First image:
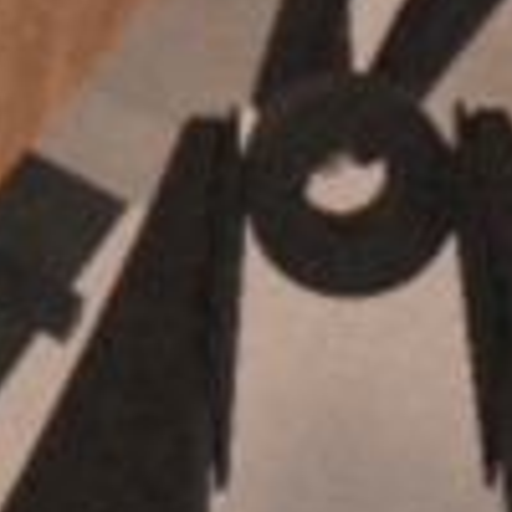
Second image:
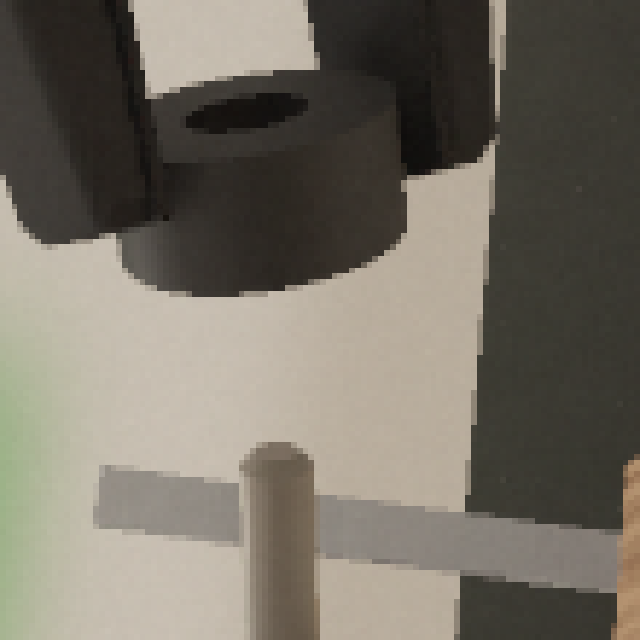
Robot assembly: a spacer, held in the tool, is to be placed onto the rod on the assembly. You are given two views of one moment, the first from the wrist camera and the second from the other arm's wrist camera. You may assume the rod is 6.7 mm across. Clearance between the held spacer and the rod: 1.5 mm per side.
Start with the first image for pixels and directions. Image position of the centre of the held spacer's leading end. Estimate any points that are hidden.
[342, 169]

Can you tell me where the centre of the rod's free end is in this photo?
[325, 153]

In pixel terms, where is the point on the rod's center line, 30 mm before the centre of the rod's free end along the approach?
[323, 225]

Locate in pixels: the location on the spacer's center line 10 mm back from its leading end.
[353, 194]

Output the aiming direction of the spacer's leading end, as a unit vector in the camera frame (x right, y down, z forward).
[-0.07, -0.17, 0.98]

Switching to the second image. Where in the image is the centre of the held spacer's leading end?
[264, 241]

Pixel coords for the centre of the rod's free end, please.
[275, 451]

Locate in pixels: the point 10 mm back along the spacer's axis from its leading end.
[247, 119]

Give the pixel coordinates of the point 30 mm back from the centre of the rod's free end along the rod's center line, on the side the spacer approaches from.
[262, 104]

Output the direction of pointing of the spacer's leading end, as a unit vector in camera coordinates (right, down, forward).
[0.14, 0.86, 0.48]

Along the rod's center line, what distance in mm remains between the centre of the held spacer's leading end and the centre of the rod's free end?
19.9 mm

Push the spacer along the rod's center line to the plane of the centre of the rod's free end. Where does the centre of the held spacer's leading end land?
[273, 469]

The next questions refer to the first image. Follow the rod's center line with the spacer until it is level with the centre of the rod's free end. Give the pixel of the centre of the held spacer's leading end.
[341, 127]

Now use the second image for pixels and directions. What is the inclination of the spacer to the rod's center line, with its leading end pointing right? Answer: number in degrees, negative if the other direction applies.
6

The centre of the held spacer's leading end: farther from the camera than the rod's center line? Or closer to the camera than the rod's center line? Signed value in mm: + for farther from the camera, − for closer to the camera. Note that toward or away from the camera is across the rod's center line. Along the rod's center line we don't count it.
-4.0

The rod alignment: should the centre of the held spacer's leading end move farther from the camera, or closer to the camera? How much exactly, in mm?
4.0 mm farther

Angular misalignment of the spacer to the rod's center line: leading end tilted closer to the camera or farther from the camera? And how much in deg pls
3° farther

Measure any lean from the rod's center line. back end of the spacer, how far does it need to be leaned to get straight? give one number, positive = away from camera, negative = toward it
+3°

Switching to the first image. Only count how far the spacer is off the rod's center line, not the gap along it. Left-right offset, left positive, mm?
-2.0 mm

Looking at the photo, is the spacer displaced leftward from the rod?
No
